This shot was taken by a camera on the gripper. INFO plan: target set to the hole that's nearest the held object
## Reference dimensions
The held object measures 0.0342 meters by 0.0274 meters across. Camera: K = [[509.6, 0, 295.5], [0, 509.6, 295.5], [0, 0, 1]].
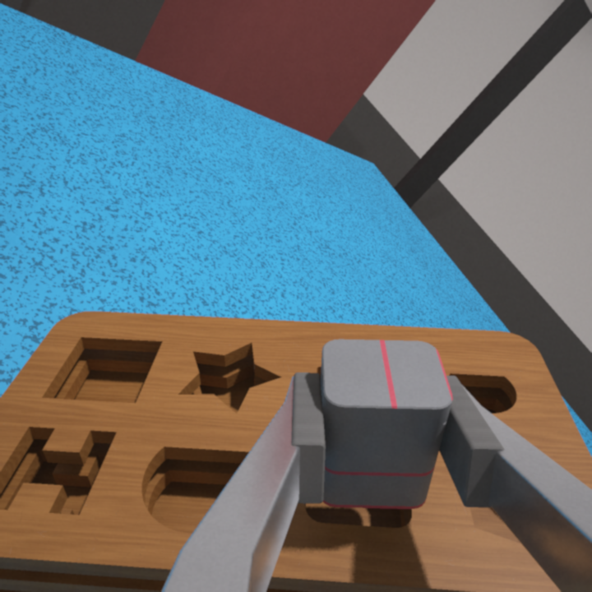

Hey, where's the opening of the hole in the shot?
[357, 486]
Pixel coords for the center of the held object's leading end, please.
[369, 470]
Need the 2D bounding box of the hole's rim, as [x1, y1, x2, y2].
[304, 450, 414, 529]
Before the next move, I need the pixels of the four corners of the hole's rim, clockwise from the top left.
[308, 450], [404, 456], [414, 529], [304, 521]
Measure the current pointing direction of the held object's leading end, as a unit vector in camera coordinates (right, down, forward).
[-0.01, 0.82, 0.57]
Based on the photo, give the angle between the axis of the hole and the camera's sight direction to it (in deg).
35°
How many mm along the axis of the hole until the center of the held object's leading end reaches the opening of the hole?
10 mm
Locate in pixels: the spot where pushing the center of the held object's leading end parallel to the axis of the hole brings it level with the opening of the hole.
[366, 489]
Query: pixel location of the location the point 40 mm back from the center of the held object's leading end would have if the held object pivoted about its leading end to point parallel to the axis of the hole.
[382, 382]
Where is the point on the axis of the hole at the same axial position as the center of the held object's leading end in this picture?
[360, 468]
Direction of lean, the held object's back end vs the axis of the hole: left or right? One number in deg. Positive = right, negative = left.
0
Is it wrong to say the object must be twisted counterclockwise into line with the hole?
Yes
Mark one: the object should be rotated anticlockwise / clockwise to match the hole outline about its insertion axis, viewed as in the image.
clockwise
